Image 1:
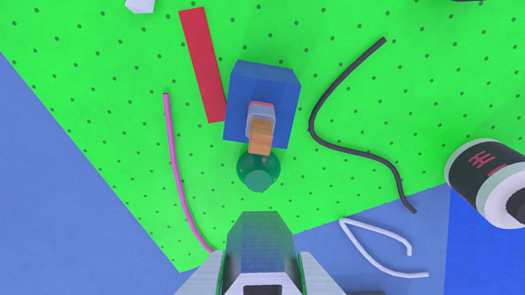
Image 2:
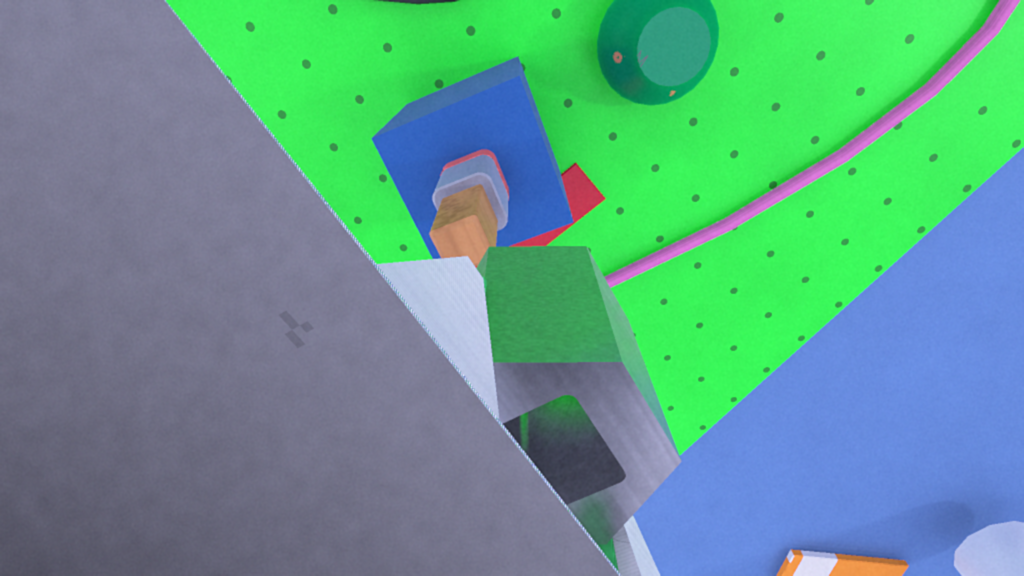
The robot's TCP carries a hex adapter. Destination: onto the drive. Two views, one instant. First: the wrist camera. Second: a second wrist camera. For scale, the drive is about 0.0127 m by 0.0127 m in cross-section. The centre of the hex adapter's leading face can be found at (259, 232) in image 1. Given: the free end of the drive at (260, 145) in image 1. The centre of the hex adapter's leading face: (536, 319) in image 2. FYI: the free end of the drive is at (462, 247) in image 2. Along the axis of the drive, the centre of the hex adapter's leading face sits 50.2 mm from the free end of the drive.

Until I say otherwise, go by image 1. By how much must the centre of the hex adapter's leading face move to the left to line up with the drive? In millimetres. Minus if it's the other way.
-0.2
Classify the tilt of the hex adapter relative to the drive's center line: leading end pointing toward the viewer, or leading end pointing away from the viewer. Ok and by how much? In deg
0.7° toward
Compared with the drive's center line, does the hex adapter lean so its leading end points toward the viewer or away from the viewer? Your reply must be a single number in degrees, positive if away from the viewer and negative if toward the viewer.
-0.7
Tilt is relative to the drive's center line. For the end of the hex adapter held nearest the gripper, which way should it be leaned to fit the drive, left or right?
left
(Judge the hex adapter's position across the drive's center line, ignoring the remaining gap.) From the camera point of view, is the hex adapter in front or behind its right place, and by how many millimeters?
Behind, 18.7 mm
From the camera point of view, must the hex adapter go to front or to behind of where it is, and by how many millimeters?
To front, 18.7 mm
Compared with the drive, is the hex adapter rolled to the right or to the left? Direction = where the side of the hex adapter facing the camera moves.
left
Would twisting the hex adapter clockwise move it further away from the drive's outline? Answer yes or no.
No
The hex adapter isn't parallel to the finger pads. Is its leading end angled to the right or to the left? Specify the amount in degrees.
2.9° left
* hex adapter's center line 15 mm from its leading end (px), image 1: (260, 260)
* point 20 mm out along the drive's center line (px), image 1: (260, 162)
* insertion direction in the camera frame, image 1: [-0.01, -0.43, 0.90]
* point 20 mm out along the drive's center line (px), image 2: (454, 285)
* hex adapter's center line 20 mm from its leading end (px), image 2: (541, 397)
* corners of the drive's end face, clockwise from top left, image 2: (433, 236), (473, 221), (490, 258), (451, 273)
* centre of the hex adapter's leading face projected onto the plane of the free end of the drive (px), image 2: (529, 210)
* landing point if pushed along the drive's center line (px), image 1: (259, 173)
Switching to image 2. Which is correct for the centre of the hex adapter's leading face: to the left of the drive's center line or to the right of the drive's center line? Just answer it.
right
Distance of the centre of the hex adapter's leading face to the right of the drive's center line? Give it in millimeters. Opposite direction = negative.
15.2
